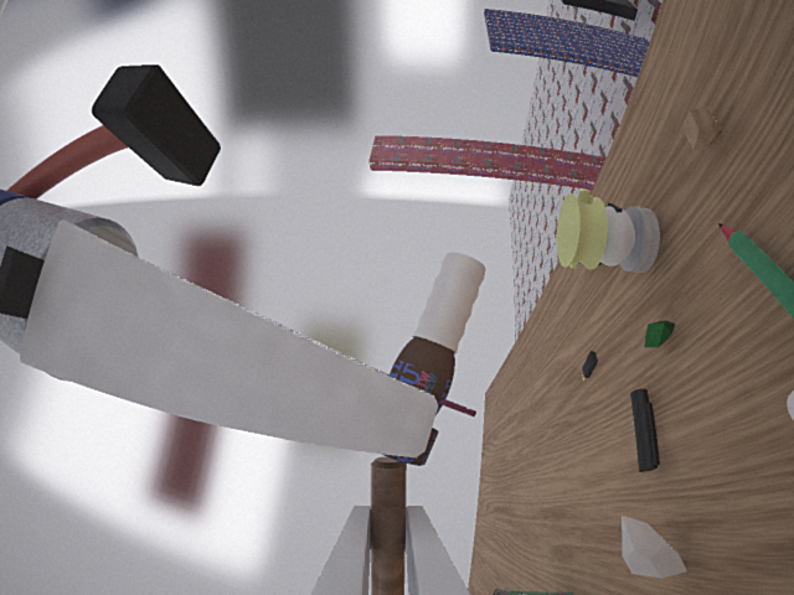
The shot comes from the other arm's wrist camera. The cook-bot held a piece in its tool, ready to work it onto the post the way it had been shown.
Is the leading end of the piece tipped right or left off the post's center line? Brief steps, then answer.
Leading end at [390, 451]
50 mm back along its center line: [456, 288]
If it were straight, that would be at [392, 274]
The difference has a component of 64.1 px right
At about 3.46 px/mm, that's 64.1 / 3.46 = 18.5 mm
Its rear end leans asin(18.5 / 50) = 22° that way, so its leading end points left
Answer: Left
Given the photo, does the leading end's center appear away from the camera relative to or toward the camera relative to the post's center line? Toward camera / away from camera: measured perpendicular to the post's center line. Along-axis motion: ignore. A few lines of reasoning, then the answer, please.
Leading end at [390, 451], post at [388, 459]
Gap along the axis ≈ 4.9 mm
Pushed straight on, it lands at [390, 467]
Its miss has a component of 8.4 px toward the camera
Scale that way ≈ 0.8 px/mm
Offset = 8.4 / 0.8 = 10.5 mm
Answer: Toward
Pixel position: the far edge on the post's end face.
[388, 456]
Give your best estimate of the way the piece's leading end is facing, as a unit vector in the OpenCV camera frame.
[-0.38, 0.91, -0.17]
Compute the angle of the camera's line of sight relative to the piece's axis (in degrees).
80
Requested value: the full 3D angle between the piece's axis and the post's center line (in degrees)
22
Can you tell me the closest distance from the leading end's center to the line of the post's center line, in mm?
10.5
